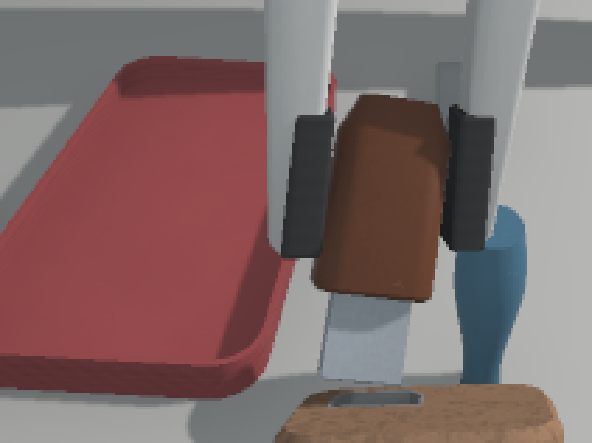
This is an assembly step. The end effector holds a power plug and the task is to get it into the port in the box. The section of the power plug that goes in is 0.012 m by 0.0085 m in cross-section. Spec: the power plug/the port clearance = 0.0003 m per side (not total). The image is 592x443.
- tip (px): (356, 376)
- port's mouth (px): (377, 398)
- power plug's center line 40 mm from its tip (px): (398, 102)
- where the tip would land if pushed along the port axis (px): (356, 398)
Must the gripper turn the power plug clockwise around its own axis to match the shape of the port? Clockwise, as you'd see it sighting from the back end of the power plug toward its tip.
yes
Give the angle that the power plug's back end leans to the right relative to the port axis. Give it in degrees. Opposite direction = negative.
9
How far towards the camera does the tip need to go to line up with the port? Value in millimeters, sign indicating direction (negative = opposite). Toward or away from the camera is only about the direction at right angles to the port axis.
1
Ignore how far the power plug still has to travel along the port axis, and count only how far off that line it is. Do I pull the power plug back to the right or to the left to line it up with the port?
right
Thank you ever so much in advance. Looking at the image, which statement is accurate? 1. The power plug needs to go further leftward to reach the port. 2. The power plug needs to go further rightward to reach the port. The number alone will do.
2
